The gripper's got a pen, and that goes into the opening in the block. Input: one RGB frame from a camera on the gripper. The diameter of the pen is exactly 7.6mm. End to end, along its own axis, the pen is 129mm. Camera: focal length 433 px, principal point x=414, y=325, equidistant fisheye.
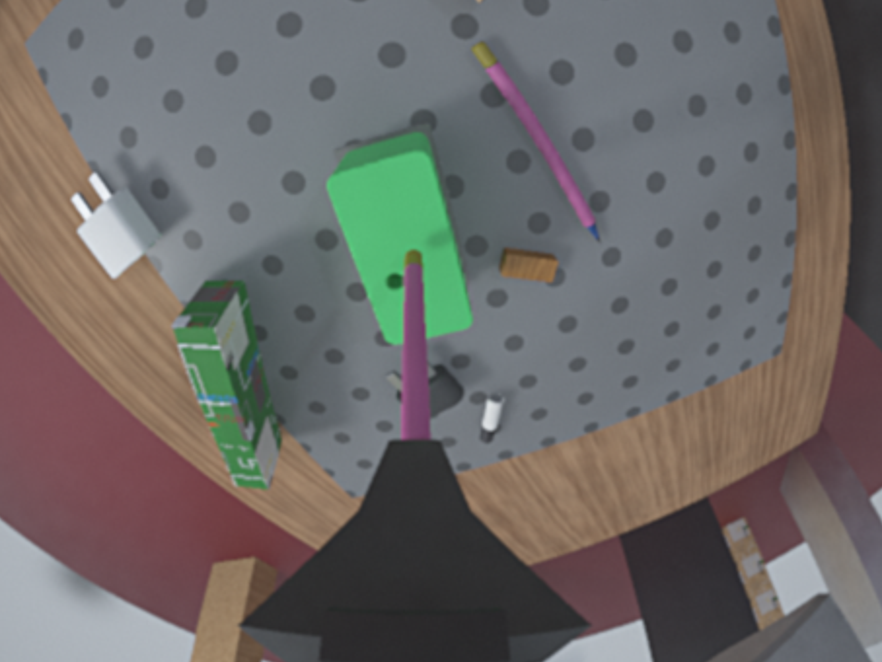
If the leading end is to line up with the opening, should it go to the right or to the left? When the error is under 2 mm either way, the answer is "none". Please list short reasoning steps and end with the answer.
Leading end at x=413, y=256, opening at x=395, y=282
Gap along the axis ≈ 6.1 mm
Pushed straight in, it lands at x=413, y=249
Its miss has a component of 16.4 px to the right
Scale that way ≈ 2.26 px/mm
Offset = 16.4 / 2.26 = 7.3 mm
Answer: Left
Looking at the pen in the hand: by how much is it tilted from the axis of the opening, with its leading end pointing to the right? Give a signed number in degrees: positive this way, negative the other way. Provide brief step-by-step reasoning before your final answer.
Leading end at x=413, y=256
50 mm back along its center line: x=414, y=331
If it were straight, that would be at x=413, y=324
The difference has a component of 1.8 px to the right
At about 3.07 px/mm, that's 1.8 / 3.07 = 0.6 mm
Its tail end leans asin(0.6 / 50) = 1° that way, so its leading end points to the left
Answer: -1
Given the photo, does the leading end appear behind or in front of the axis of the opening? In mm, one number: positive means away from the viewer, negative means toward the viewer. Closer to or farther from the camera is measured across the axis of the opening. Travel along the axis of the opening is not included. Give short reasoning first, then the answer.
Leading end at x=413, y=256, opening at x=395, y=282
Gap along the axis ≈ 6.1 mm
Pushed straight in, it lands at x=413, y=249
Its miss has a component of 32.9 px toward the viewer
Scale that way ≈ 2.0 px/mm
Offset = 32.9 / 2.0 = 16.4 mm
Answer: -16.4
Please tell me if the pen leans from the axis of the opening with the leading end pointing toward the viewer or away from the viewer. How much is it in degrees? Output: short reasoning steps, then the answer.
If it were straight, the pen would be seen about 26° from end-on
It's seen about 29° from end-on
Its tail end leans 29 - 26 = 3° away from the viewer, so its leading end points toward the viewer
Answer: Toward, 3 degrees
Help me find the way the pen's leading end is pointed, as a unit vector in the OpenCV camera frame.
[-0.01, -0.62, 0.78]
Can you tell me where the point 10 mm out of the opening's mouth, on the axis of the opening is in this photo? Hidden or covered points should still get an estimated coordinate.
x=394, y=293
